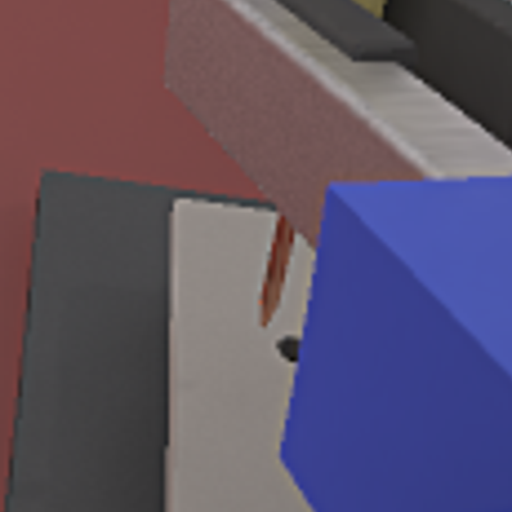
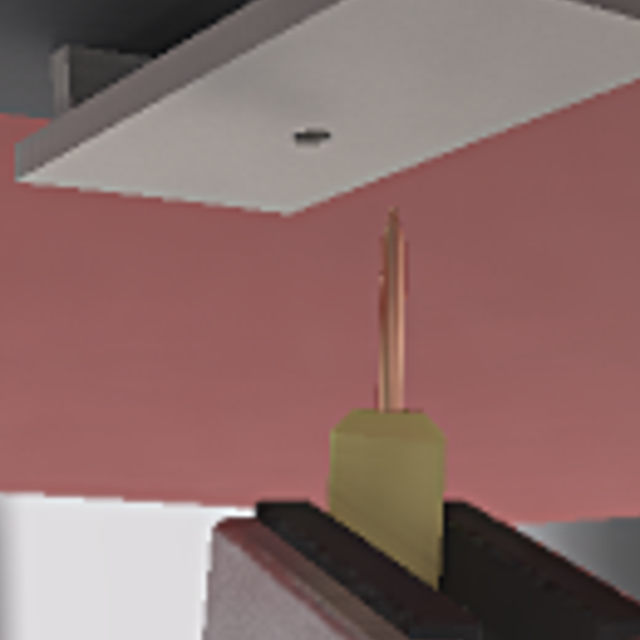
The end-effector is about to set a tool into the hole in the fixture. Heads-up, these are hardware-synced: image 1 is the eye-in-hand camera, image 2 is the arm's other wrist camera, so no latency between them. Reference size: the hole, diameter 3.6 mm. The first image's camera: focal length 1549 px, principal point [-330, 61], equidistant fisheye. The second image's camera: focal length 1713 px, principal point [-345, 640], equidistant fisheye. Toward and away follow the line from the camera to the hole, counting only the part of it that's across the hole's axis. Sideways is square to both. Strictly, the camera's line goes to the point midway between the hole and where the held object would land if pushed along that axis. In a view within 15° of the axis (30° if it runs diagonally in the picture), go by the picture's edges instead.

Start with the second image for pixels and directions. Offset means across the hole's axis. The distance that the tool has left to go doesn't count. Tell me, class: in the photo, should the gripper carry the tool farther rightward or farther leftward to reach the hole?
It should carry it farther leftward.
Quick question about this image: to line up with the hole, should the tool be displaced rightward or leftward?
It should be displaced leftward.
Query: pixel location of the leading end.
[393, 205]
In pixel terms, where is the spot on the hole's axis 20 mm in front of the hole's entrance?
[330, 369]
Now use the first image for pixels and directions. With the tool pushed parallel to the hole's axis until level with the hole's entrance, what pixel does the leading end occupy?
[248, 365]
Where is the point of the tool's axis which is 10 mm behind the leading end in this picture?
[281, 249]
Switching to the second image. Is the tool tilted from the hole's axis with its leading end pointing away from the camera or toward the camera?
Toward
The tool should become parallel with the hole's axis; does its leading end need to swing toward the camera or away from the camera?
Away
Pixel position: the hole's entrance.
[311, 138]
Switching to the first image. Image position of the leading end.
[263, 328]
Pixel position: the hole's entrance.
[294, 348]
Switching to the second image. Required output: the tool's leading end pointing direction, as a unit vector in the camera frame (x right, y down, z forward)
[-0.01, -0.98, -0.20]
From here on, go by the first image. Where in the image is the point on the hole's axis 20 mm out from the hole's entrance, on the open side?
[345, 219]
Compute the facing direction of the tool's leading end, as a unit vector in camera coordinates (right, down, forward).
[0.01, 0.90, 0.44]
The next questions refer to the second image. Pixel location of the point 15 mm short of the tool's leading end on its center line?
[390, 383]
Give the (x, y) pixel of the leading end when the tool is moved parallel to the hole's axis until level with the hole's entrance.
[386, 135]
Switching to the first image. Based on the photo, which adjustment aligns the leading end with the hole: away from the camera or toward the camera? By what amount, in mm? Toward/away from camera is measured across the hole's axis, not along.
Away, 5.1 mm
